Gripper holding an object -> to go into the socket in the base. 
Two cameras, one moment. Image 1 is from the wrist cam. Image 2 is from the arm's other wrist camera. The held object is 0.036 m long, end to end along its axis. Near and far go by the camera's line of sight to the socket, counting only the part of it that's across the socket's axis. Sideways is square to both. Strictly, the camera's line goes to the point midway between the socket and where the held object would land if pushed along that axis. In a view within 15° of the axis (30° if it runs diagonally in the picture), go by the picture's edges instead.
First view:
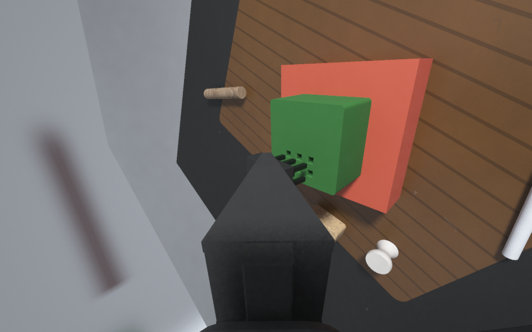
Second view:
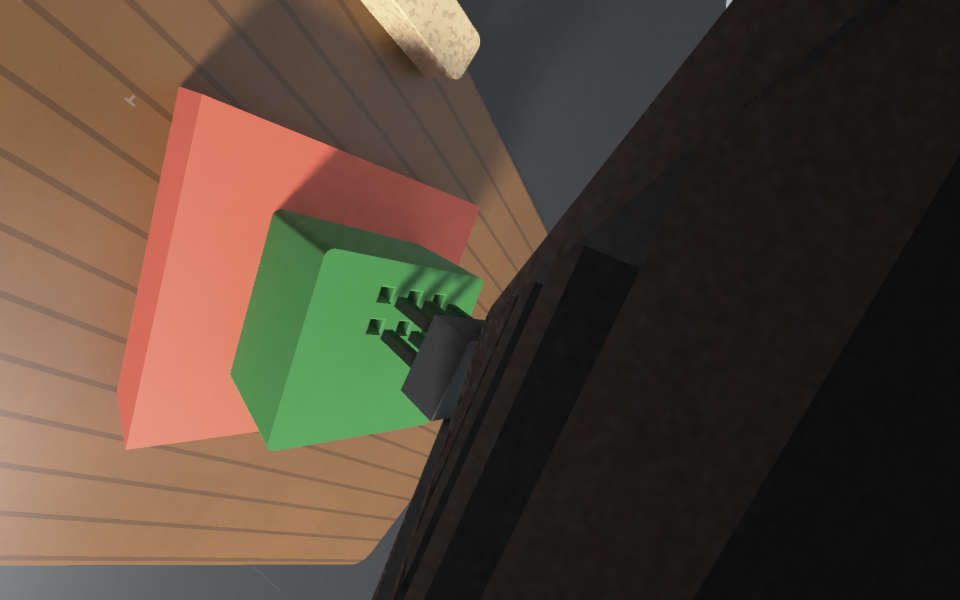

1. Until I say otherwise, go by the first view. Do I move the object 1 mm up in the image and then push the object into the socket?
No. Tilt the object's tail end 5° down in the image, pivoting on its leading end. Twist it 2° counterclockwise, as seen from its tail end. Then make that move, and guide it straight in.
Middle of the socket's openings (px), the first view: (298, 163)
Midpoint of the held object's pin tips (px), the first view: (293, 167)
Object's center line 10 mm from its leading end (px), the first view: (285, 170)
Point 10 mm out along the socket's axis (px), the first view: (291, 166)
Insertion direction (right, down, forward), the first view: [0.72, -0.31, 0.63]
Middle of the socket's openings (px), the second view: (408, 313)
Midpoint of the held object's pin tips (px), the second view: (419, 320)
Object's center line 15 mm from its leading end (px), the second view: (446, 342)
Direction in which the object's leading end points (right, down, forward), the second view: [-0.68, -0.46, 0.58]
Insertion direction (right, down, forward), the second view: [-0.66, -0.40, 0.64]
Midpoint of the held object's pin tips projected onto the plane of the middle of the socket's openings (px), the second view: (407, 311)
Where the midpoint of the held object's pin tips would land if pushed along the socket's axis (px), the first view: (299, 164)
